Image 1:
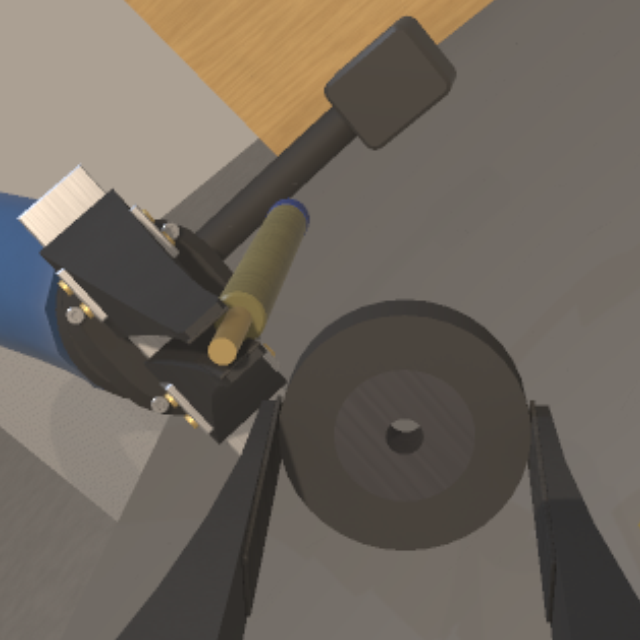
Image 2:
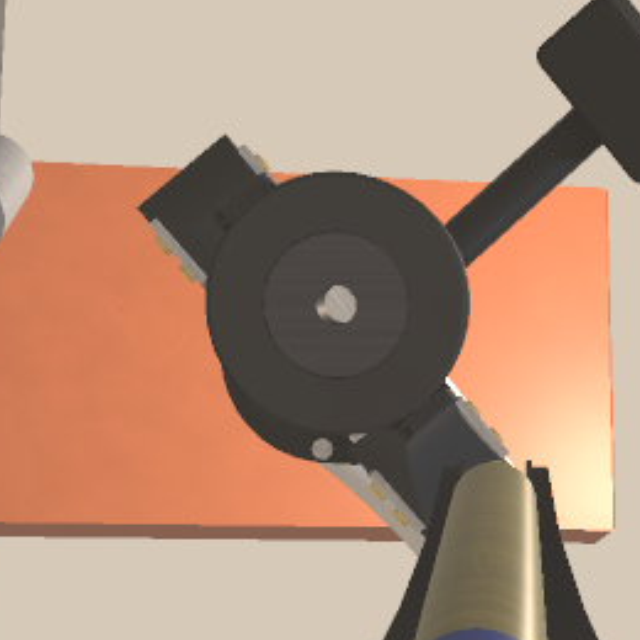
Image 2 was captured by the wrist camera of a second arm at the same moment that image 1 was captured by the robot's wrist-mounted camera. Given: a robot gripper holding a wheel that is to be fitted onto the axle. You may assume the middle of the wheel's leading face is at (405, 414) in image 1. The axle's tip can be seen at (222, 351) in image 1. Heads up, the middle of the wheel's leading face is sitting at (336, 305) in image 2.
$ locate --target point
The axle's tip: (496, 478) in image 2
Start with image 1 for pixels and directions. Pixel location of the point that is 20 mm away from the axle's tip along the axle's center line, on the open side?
(204, 387)
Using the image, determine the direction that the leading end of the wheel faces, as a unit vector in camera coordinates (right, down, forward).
[0.01, -0.33, 0.94]
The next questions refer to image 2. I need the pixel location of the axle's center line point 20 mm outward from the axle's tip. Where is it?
(498, 460)
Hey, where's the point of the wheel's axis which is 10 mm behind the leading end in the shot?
(343, 303)
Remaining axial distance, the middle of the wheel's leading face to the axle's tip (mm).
22.2 mm
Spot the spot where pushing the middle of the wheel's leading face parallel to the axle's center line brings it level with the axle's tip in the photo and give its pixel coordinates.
(318, 310)
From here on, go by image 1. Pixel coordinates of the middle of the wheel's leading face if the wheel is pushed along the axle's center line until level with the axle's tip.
(408, 372)
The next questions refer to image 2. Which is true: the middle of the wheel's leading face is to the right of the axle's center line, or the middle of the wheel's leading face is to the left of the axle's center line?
Left
